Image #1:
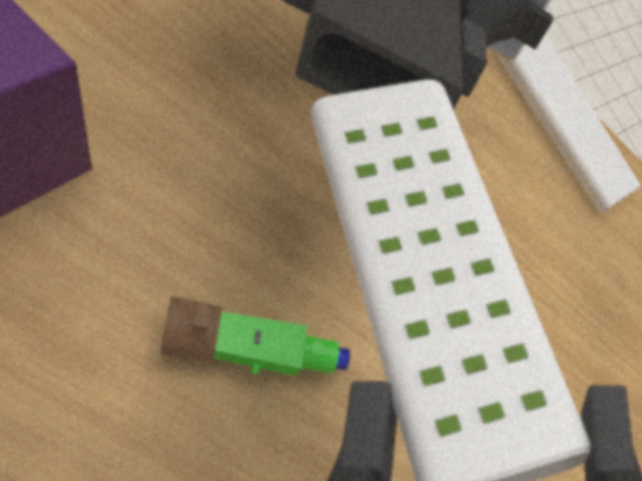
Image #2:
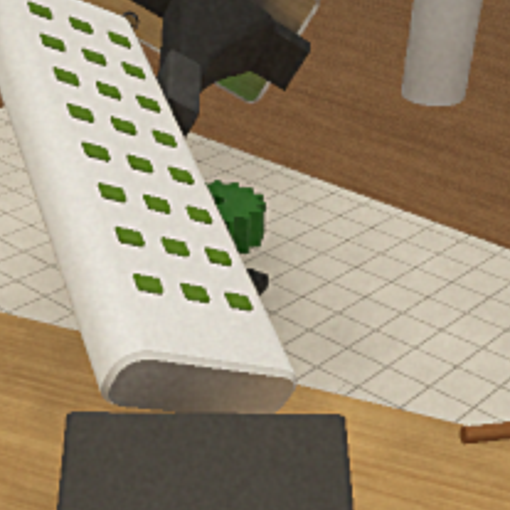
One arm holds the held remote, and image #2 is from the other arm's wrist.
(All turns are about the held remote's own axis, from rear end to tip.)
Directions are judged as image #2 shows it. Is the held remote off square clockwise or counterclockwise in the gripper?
counterclockwise

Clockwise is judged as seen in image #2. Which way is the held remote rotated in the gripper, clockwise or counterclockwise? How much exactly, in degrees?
2° counterclockwise
